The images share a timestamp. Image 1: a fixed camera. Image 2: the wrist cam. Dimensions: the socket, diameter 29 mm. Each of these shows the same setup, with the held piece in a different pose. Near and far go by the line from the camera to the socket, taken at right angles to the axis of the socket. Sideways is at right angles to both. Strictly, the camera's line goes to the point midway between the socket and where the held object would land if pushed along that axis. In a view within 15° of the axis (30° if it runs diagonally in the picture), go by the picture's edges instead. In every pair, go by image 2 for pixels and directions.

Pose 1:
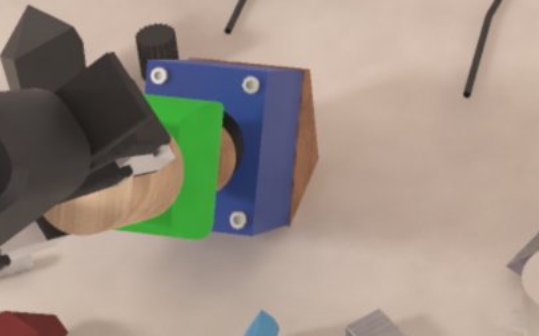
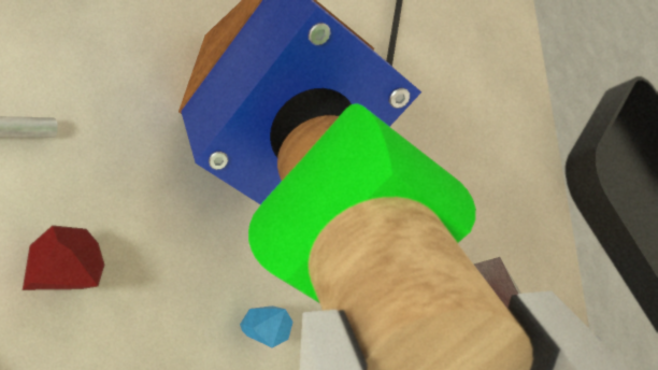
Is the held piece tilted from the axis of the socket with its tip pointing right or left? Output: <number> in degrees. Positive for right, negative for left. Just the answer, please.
2.3
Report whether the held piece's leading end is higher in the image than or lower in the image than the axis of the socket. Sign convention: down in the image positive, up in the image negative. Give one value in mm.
3.6
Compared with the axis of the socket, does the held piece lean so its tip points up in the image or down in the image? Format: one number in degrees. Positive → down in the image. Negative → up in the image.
-0.1

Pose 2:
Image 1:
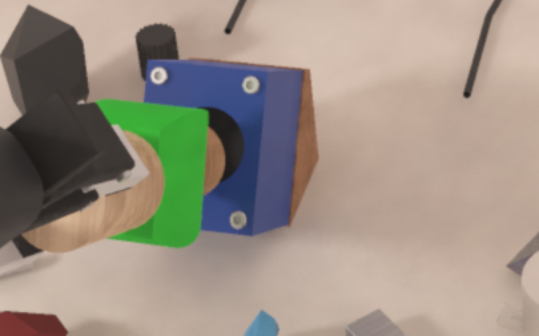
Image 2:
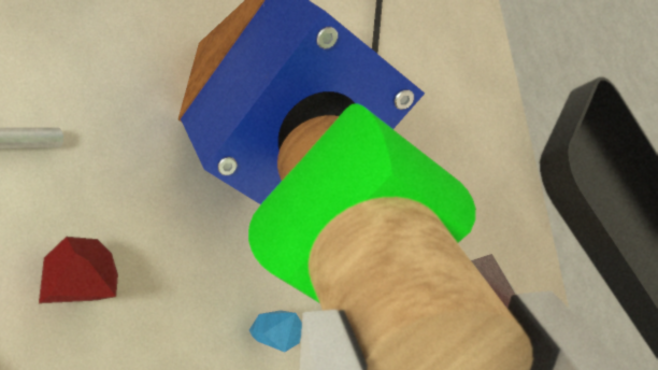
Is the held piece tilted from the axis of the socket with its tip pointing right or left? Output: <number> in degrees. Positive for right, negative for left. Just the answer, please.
5.1

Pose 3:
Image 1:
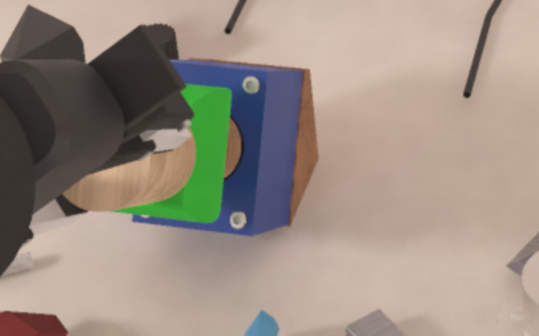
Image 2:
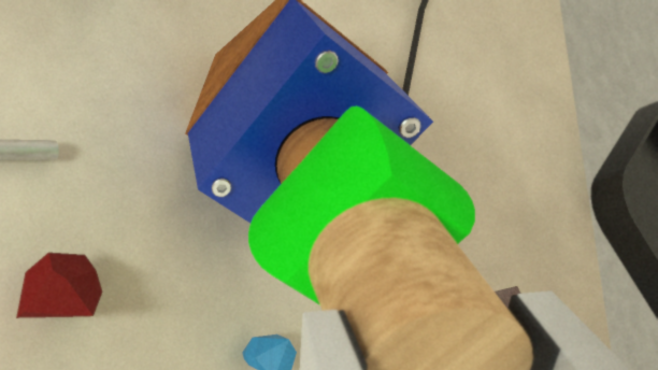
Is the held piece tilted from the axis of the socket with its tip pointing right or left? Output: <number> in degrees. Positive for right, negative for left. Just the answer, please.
-0.2
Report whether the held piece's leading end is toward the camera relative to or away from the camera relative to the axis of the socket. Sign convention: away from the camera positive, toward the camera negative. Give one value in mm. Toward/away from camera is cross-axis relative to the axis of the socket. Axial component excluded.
-0.2
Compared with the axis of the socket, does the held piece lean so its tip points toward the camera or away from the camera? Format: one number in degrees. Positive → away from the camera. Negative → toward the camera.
0.4

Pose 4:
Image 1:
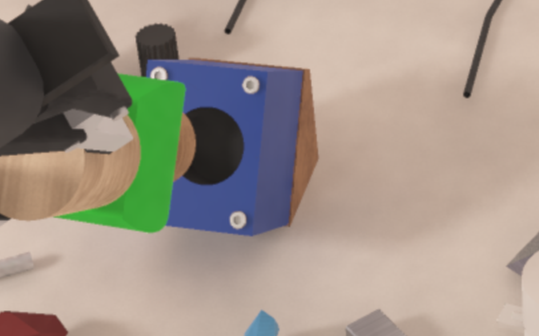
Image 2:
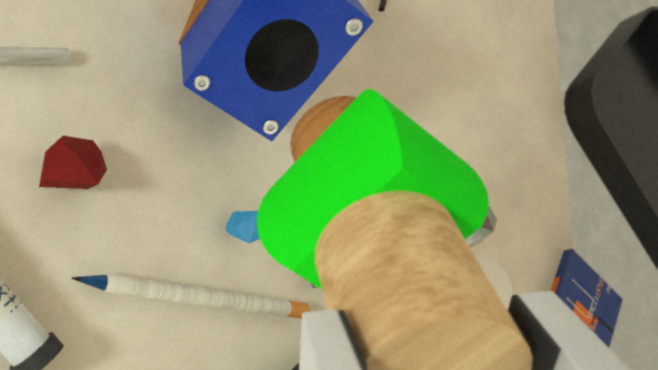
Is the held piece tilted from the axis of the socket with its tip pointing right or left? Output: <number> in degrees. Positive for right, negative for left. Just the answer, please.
0.0
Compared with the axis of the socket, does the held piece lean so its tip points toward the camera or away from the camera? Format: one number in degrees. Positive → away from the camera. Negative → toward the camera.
0.0
